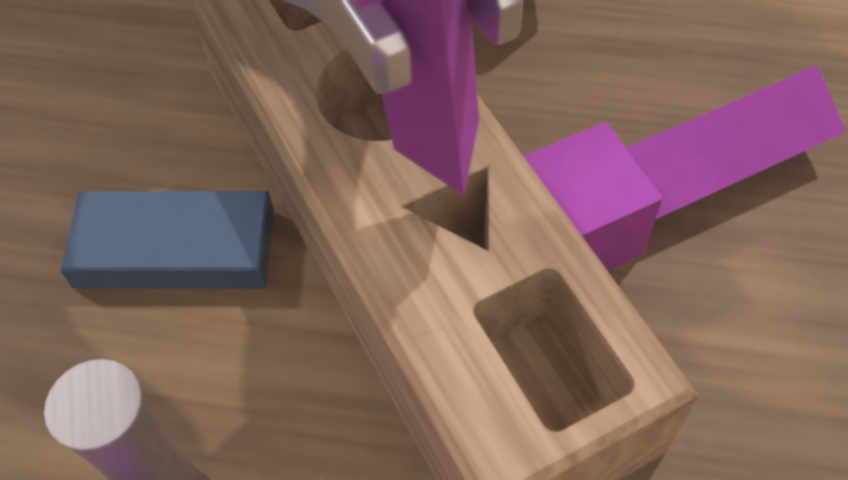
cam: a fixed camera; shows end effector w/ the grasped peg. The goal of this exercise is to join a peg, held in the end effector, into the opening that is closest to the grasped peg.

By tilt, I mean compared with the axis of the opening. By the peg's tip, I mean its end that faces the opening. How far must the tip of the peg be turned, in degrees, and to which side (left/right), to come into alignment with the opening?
4 degrees, left
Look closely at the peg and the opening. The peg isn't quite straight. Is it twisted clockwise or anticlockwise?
clockwise
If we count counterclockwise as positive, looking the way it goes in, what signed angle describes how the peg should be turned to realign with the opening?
9°
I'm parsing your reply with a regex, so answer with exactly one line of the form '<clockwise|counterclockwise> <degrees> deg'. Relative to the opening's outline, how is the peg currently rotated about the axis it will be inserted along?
clockwise 9 deg
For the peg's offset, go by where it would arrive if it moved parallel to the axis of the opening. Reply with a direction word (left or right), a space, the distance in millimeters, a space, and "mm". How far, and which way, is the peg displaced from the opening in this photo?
left 2.7 mm
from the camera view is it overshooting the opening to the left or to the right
to the left
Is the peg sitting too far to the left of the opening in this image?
Yes
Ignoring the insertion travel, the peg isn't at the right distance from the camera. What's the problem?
It's too far from the camera.
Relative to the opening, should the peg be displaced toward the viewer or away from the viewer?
Toward the viewer
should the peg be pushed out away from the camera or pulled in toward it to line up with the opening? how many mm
pulled in toward the camera, 1.2 mm
